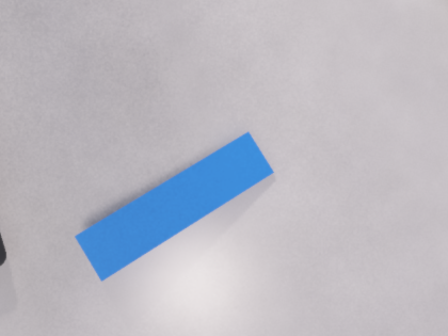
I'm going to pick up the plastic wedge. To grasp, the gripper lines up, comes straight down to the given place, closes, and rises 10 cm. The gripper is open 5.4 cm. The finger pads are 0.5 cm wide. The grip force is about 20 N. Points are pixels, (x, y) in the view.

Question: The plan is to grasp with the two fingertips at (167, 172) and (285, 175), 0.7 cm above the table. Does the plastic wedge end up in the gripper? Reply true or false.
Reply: false
